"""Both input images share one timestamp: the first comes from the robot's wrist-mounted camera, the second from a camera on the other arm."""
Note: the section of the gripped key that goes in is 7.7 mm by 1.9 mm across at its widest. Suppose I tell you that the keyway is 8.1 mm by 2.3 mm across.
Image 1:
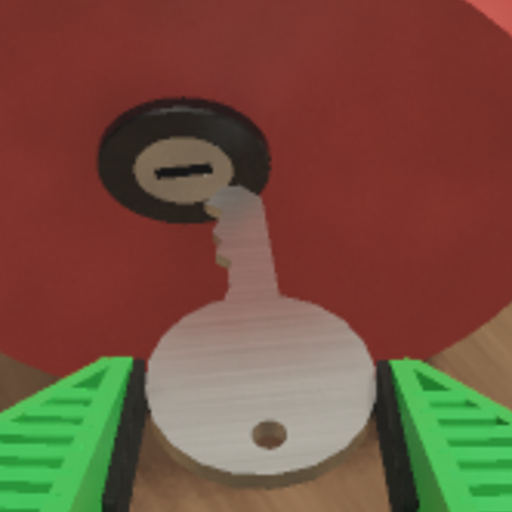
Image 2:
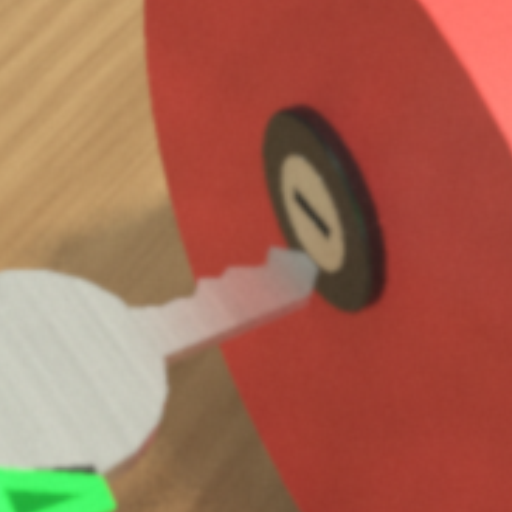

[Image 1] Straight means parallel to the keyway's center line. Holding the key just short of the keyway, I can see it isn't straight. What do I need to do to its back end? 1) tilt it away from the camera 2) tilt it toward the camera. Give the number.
1

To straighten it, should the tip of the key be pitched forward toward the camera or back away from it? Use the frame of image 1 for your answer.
The tip should be pitched forward toward the camera.

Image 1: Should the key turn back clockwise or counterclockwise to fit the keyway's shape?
counterclockwise

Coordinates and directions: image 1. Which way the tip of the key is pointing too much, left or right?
It points too much to the left.
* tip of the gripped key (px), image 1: (231, 191)
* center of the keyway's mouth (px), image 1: (183, 171)
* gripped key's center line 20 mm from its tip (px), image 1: (247, 297)
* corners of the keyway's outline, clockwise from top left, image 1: (153, 168), (210, 162), (213, 173), (156, 179)
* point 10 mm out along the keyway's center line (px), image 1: (181, 227)
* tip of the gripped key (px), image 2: (310, 266)
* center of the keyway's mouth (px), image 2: (312, 213)
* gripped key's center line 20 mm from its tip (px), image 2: (154, 330)
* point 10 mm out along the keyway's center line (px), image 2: (233, 244)
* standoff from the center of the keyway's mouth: 4.0 mm
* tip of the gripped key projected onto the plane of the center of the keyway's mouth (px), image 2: (342, 253)
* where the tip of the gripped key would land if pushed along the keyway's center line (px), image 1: (231, 169)
